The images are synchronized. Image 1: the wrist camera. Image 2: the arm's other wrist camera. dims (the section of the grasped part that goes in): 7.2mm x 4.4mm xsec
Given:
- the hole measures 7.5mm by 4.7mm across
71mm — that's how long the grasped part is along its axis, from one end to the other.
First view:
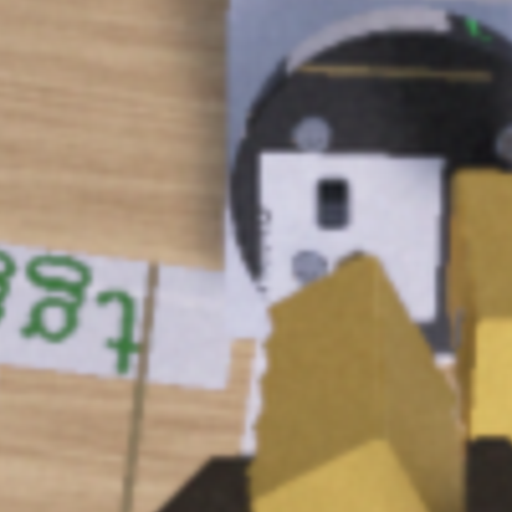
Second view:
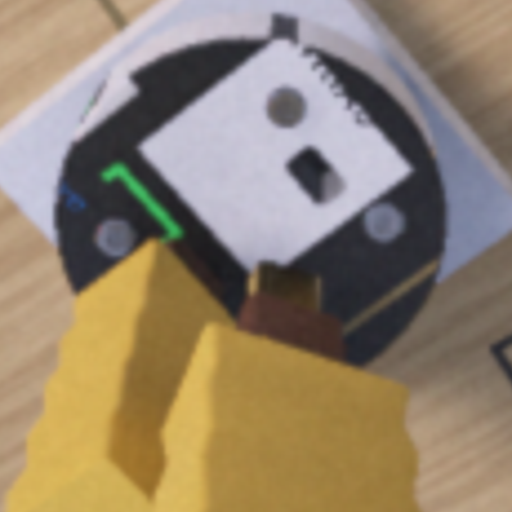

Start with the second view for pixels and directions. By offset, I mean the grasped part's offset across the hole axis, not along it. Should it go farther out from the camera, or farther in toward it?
Farther in toward the camera, 2 mm.
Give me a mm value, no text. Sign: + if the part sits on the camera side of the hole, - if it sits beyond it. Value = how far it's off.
-2
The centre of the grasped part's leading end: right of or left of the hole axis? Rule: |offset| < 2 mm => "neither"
left
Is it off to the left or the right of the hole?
left
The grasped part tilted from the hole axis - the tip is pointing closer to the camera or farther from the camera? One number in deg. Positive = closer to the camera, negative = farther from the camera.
3
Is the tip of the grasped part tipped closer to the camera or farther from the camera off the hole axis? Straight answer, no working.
closer
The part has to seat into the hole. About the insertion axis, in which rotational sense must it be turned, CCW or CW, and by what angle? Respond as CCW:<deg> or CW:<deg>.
CW:30
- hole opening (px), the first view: (332, 203)
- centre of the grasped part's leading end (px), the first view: (360, 279)
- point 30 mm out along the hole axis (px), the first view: (326, 286)
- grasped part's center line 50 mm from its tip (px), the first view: (365, 451)
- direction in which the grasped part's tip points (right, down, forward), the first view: [-0.10, -0.27, 0.96]
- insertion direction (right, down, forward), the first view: [-0.08, -0.32, 0.95]
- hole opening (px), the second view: (315, 176)
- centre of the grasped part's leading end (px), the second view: (284, 283)
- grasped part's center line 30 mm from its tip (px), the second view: (285, 444)
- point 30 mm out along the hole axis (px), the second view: (316, 278)
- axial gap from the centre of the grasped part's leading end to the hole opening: 26 mm
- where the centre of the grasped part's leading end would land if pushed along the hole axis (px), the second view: (288, 193)
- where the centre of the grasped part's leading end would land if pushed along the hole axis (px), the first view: (362, 206)
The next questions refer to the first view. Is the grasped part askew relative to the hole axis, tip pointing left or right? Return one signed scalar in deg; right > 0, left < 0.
-1
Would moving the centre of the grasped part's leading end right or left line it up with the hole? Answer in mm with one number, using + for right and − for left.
-4
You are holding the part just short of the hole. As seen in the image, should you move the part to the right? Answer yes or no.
No
